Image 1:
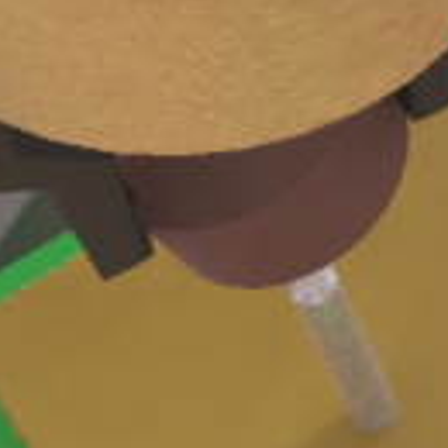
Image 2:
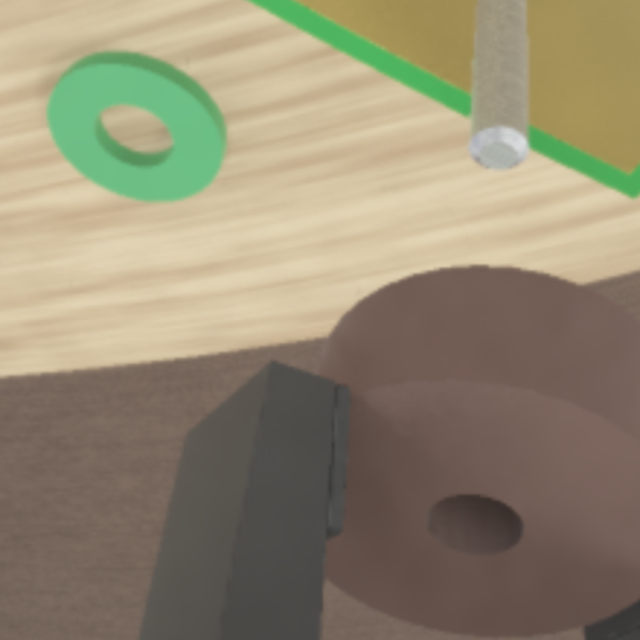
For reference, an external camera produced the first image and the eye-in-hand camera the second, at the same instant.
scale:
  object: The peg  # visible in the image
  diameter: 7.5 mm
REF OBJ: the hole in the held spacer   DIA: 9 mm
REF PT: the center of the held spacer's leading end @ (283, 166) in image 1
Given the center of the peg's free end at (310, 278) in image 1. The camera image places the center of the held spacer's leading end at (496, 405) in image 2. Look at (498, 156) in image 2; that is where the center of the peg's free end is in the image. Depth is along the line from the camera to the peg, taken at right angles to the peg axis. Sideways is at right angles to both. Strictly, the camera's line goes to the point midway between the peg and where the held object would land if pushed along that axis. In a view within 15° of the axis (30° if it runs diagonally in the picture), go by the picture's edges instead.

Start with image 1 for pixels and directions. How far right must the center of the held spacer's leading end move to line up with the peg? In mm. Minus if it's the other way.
-3.4

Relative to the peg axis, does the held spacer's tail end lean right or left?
Left

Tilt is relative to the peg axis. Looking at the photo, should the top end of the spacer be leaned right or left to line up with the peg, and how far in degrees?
Right, 12.3°

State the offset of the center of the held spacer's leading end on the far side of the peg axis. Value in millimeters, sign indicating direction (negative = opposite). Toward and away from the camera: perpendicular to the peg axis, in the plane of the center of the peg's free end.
-3.3

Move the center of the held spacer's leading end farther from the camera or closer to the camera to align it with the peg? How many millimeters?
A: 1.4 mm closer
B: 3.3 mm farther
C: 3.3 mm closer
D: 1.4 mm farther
B
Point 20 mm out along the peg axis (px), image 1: (277, 211)
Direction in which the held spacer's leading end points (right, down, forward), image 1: [0.27, 0.43, 0.86]
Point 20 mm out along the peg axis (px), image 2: (495, 275)
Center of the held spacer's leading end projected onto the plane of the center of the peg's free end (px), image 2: (501, 182)
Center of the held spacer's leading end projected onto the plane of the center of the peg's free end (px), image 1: (339, 286)

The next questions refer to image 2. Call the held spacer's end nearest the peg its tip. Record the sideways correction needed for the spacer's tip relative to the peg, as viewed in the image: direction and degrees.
Left, 5.6°
